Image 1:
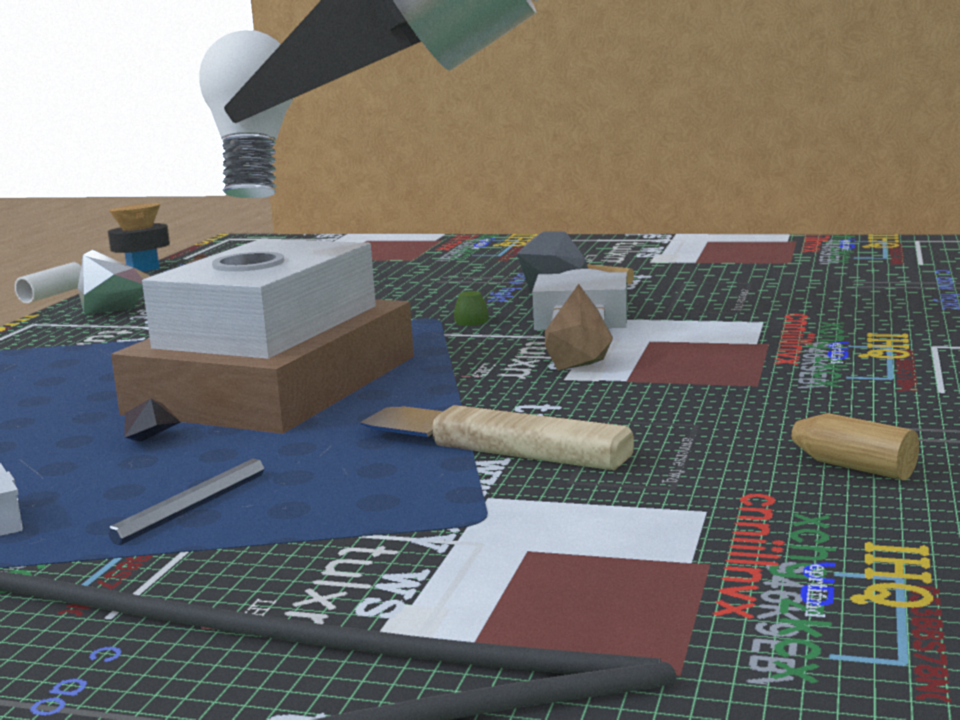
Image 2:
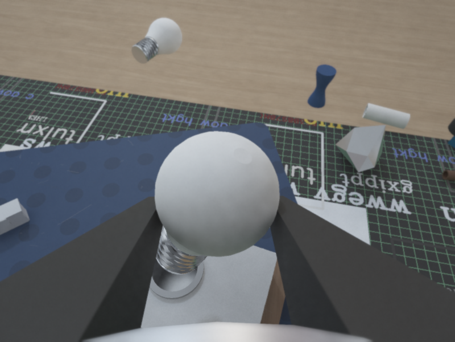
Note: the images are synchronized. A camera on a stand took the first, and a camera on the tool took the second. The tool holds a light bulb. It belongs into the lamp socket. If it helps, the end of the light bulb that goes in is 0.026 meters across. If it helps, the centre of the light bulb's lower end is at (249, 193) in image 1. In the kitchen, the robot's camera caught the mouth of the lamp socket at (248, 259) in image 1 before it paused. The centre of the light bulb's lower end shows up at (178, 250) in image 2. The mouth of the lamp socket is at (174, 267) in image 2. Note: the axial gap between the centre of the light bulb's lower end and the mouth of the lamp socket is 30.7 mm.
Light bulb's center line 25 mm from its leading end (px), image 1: (248, 141)
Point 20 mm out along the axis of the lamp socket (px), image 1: (243, 217)
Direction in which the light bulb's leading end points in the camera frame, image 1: [0.03, 1.00, -0.08]
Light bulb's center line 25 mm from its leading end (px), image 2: (193, 228)
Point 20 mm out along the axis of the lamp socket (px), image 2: (170, 254)
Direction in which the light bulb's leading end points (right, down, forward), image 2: [-0.38, 0.58, 0.72]
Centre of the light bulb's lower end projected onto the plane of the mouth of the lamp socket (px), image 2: (183, 271)
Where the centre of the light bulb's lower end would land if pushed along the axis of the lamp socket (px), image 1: (256, 256)
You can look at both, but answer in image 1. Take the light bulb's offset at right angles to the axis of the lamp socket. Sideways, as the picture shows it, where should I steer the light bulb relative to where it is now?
Further left
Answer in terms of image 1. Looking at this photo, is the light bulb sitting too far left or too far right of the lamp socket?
It's sitting too far right.
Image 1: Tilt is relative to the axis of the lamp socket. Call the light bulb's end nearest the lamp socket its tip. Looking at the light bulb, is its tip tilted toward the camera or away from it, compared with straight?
toward
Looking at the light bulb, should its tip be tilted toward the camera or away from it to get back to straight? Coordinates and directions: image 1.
away
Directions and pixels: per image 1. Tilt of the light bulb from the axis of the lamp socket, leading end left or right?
Left
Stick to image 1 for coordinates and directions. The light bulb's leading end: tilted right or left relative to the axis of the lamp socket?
Left
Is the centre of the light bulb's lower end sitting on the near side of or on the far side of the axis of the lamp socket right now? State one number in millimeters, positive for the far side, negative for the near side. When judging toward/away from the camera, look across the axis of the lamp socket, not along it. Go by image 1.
4.7
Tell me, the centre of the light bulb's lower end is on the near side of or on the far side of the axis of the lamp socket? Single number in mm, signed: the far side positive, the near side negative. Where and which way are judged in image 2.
-4.2
